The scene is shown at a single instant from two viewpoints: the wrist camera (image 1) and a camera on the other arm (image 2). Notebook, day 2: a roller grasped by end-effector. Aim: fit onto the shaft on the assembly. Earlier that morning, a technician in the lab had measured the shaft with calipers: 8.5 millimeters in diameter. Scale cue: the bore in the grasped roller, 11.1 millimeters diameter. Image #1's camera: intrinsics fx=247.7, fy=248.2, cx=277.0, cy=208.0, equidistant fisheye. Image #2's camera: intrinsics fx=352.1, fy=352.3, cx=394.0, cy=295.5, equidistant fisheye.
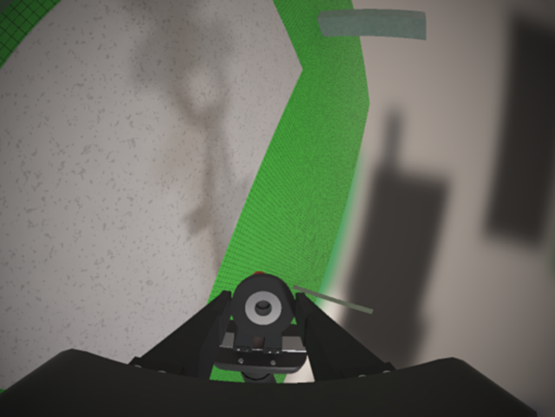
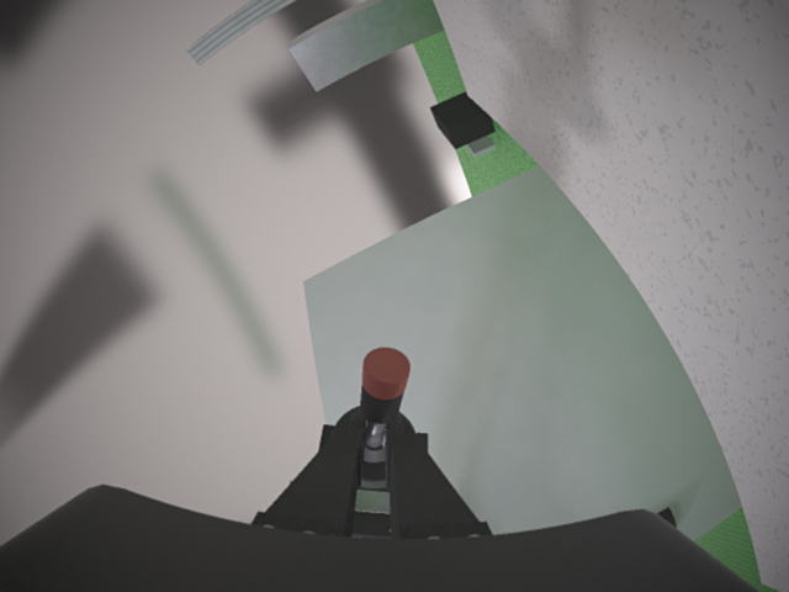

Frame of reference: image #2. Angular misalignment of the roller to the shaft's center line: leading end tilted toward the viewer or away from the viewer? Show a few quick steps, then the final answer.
Leading end at [374, 440]
10 mm back along its center line: [373, 447]
If it were straight, that would be at [373, 448]
The difference has a component of 1.0 px away from the viewer
At about 1.78 px/mm, that's 1.0 / 1.78 = 0.6 mm
Its tail end leans asin(0.6 / 10) = 3° that way, so its leading end points toward the viewer
So: Toward

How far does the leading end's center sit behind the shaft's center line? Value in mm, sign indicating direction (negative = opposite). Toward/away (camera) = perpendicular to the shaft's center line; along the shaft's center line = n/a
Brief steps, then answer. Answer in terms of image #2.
Leading end at [374, 440], shaft at [374, 439]
Gap along the axis ≈ 1.4 mm
Pushed straight on, it lands at [374, 439]
Its miss has a component of 0.3 px away from the viewer
Scale that way ≈ 1.87 px/mm
Offset = 0.3 / 1.87 = 0.2 mm
So: 0.2
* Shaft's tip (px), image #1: [263, 301]
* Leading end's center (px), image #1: [262, 302]
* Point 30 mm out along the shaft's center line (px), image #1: [266, 319]
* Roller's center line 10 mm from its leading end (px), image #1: [263, 306]
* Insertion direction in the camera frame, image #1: [-0.11, 0.02, 0.99]
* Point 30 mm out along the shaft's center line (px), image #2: [370, 461]
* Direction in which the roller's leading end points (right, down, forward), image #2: [0.09, -0.71, -0.70]
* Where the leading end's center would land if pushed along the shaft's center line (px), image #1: [262, 301]
